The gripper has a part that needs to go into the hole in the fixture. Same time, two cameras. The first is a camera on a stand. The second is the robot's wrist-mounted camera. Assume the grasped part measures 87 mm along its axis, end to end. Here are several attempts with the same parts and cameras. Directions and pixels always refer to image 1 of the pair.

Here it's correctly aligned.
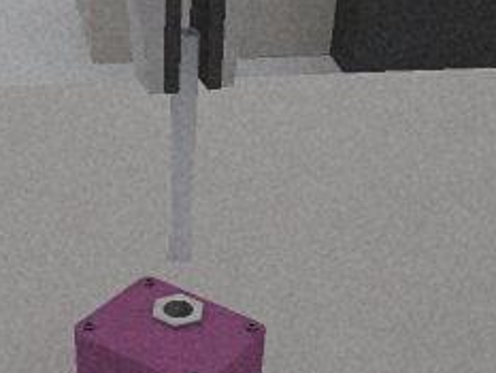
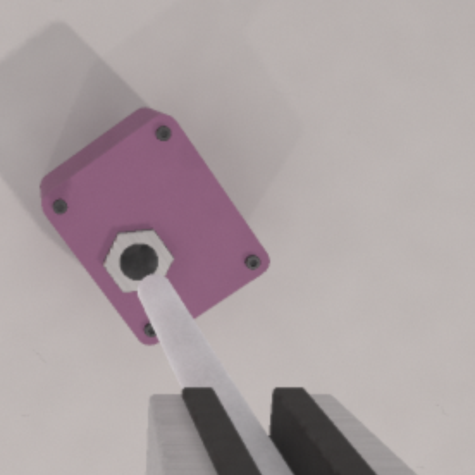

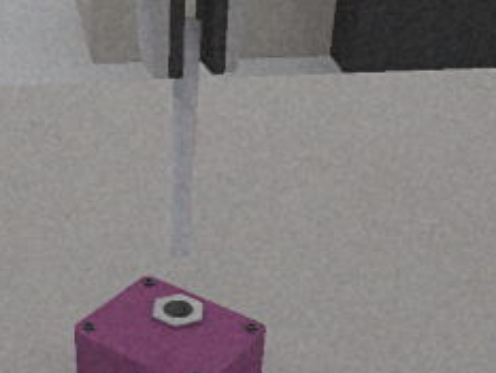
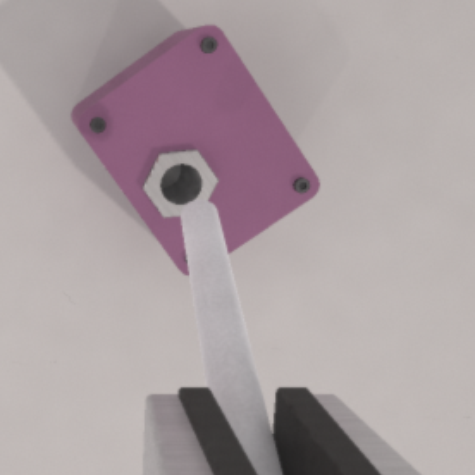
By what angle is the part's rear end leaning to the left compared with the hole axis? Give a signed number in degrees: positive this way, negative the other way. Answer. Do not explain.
-1
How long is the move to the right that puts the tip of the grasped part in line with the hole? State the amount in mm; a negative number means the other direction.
0.6
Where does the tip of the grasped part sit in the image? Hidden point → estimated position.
[178, 255]

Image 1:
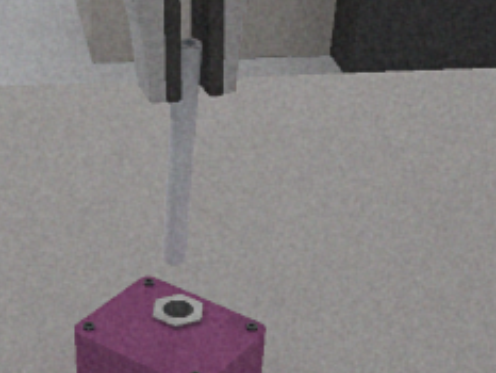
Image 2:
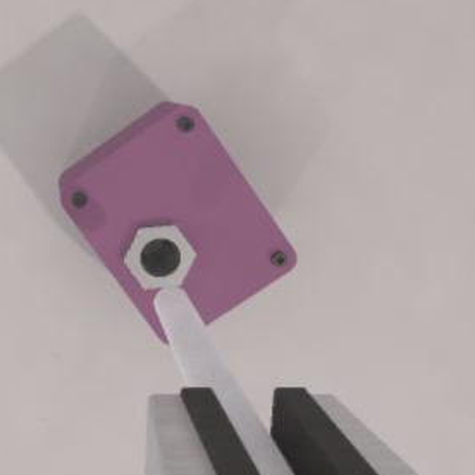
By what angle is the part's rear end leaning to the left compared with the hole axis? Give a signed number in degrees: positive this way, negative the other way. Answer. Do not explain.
-2
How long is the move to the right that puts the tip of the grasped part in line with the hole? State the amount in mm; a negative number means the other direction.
2.1
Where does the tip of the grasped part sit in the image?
[174, 258]

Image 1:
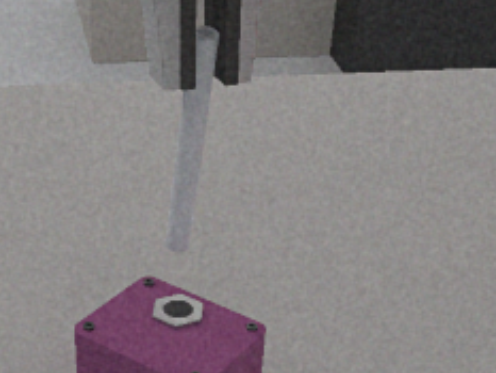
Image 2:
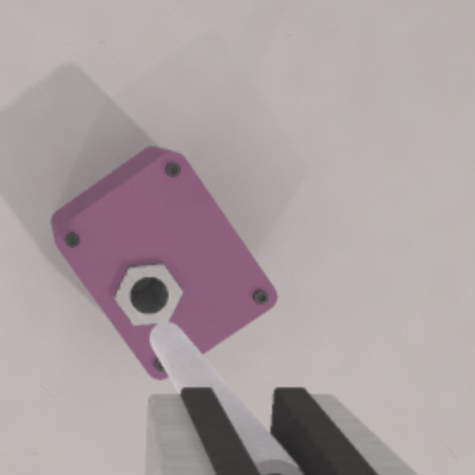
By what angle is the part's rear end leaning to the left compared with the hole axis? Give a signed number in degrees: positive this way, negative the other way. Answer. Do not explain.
-5
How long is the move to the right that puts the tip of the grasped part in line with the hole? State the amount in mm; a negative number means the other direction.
1.0
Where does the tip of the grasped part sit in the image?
[177, 244]

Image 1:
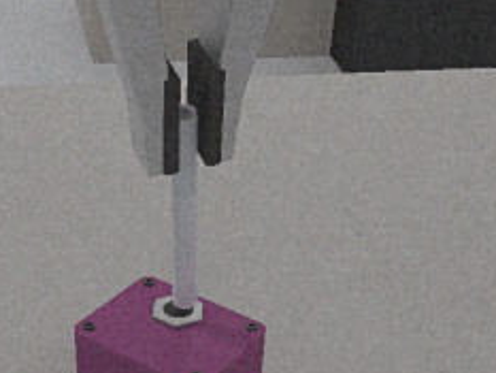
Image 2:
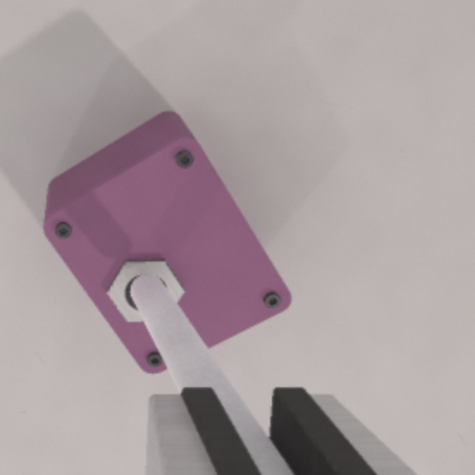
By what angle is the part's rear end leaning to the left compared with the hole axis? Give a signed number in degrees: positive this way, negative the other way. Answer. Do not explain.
2
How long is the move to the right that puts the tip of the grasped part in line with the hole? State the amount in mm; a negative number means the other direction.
-2.5
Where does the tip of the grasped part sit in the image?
[184, 300]

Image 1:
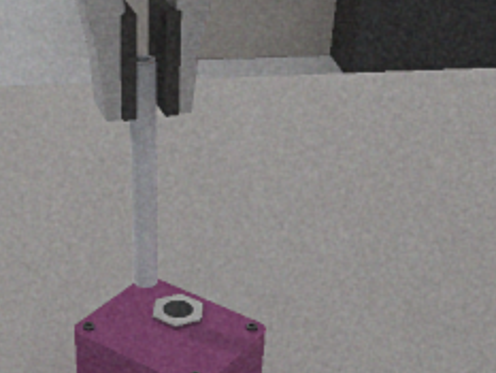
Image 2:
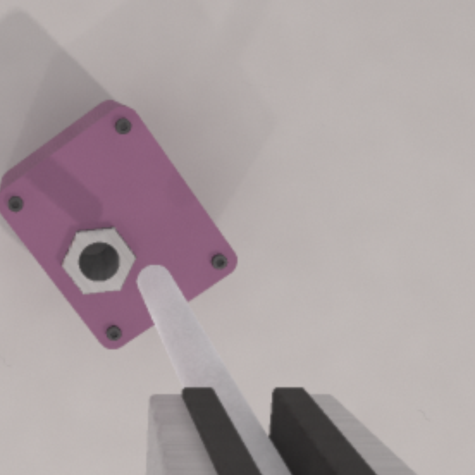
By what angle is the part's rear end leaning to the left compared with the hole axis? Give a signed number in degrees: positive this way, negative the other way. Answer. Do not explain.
1
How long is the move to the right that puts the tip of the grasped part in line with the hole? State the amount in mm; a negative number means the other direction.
13.0
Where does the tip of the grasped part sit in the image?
[145, 281]
